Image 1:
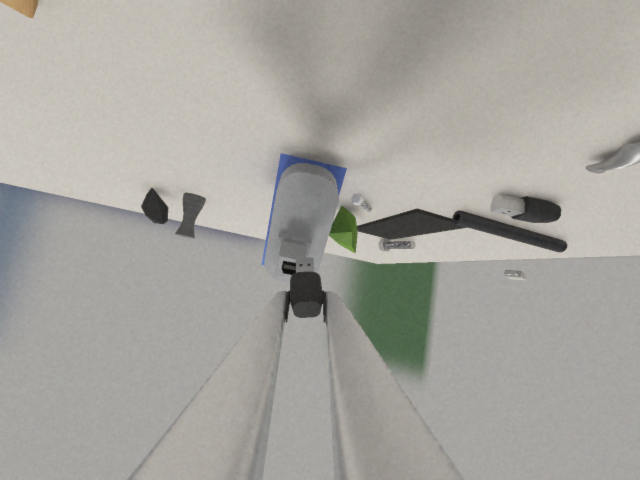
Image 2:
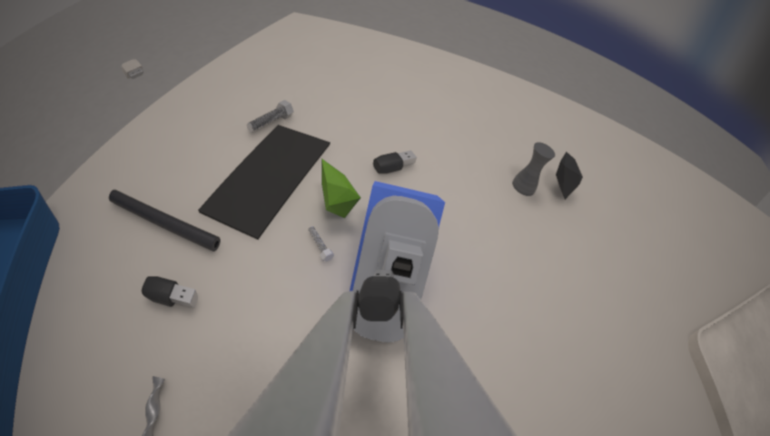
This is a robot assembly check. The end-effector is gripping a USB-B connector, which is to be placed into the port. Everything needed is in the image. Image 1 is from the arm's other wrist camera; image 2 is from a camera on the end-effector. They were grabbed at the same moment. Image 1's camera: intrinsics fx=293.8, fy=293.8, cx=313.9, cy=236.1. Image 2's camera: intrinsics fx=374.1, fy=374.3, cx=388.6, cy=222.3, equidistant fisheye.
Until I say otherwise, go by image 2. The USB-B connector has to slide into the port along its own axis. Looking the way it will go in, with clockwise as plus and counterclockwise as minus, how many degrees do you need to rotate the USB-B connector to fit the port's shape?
+13°
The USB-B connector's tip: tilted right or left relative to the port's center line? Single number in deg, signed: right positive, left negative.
3
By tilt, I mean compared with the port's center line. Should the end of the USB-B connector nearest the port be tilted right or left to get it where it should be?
left
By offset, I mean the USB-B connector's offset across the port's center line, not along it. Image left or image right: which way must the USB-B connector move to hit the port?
Image right
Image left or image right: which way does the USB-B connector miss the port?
Image left
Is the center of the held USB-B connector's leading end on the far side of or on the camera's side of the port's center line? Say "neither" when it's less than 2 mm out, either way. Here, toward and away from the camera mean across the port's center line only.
Far side
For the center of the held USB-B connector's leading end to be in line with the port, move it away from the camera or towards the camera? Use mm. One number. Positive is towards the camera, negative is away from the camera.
3.9
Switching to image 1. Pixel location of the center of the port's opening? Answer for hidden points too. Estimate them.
(290, 268)
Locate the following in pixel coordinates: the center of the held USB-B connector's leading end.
(304, 263)
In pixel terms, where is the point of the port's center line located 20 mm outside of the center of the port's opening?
(286, 296)
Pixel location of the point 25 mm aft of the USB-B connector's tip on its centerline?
(306, 301)
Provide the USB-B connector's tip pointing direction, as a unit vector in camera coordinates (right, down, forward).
[-0.06, -0.52, 0.85]
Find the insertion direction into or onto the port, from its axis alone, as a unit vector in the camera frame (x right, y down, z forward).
[0.00, -0.50, 0.86]
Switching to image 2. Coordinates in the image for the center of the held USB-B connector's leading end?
(384, 279)
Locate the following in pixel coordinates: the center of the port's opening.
(402, 267)
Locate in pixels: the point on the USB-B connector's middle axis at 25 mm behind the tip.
(378, 303)
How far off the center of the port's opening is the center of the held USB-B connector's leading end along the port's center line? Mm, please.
2.1 mm
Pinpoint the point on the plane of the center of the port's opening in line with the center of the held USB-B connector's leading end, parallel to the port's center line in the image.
(384, 277)
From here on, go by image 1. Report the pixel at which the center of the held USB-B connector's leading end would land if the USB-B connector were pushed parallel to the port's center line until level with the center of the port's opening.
(304, 261)
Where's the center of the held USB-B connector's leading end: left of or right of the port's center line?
Right
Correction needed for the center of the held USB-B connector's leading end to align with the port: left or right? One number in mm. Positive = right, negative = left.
-6.5
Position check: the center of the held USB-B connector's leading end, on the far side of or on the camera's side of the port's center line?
Camera's side
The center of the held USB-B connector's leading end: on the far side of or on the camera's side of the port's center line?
Camera's side
